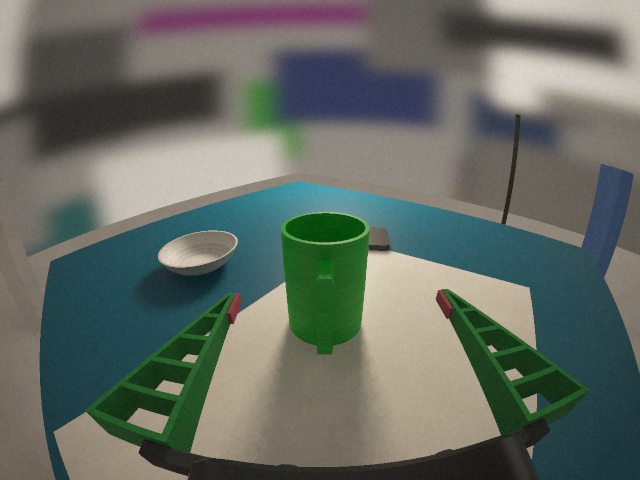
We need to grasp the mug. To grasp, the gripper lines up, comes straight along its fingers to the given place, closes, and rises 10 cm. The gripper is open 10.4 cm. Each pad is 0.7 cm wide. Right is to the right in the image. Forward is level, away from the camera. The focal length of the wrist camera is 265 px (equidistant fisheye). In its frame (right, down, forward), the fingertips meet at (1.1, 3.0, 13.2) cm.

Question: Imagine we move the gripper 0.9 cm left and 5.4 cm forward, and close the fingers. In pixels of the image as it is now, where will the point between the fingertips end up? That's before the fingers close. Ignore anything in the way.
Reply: (322, 251)

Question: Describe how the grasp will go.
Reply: The fingers miss it, and close on air.
